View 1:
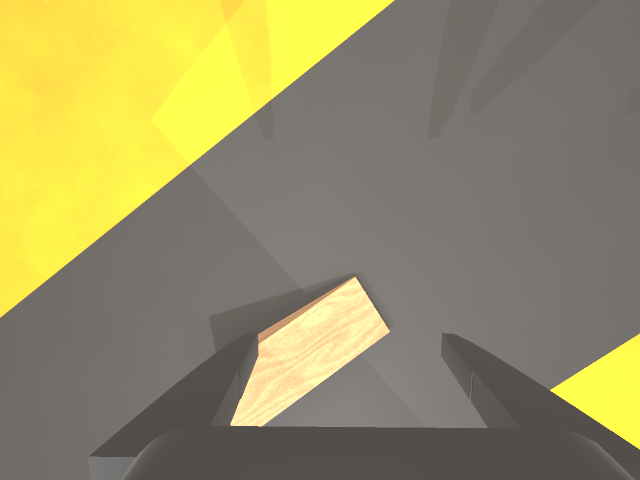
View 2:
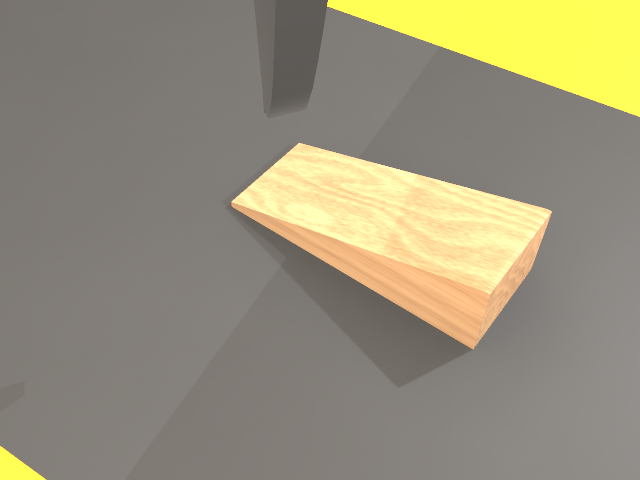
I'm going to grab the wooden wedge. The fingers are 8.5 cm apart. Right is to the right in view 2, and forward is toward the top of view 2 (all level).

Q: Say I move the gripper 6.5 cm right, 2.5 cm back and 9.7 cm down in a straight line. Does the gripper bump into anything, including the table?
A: Yes.
